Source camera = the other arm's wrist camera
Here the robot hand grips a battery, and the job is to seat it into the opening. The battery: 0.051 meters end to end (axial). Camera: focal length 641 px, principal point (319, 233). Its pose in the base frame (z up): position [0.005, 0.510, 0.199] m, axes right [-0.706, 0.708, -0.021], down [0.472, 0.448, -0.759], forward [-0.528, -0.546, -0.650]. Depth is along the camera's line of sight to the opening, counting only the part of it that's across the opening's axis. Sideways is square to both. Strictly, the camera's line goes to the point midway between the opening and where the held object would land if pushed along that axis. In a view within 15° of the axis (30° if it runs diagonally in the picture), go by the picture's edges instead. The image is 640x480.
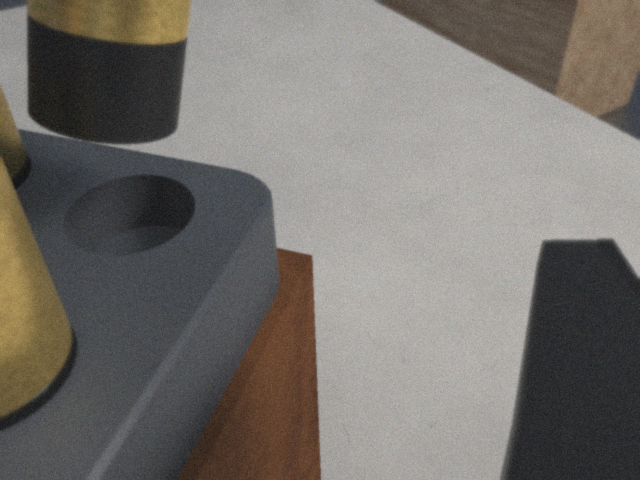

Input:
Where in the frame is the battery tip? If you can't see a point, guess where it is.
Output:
(105, 118)
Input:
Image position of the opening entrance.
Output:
(130, 212)
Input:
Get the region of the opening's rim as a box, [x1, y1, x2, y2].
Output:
[63, 174, 194, 255]
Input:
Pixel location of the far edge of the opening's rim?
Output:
(120, 177)
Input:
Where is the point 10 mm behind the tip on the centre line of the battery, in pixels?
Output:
(108, 64)
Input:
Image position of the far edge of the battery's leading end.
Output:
(96, 94)
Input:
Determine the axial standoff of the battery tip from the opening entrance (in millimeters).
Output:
22 mm
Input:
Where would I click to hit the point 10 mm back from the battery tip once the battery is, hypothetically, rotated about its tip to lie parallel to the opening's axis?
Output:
(91, 67)
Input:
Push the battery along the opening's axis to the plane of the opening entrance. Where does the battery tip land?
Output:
(131, 211)
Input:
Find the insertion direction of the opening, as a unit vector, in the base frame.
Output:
[0.00, 0.00, -1.00]
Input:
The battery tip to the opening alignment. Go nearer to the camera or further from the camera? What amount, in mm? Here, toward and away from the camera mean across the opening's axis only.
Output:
0 mm
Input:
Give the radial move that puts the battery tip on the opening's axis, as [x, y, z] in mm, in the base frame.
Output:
[0.1, -0.1, 0.0]
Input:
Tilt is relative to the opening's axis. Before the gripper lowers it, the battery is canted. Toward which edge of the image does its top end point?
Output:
Right
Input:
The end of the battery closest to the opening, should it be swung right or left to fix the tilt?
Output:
It should be swung right.
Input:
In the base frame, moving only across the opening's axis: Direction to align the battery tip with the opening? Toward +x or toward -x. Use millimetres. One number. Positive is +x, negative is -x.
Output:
0
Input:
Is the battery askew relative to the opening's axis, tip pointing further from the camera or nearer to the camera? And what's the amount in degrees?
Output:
Nearer, 7 degrees
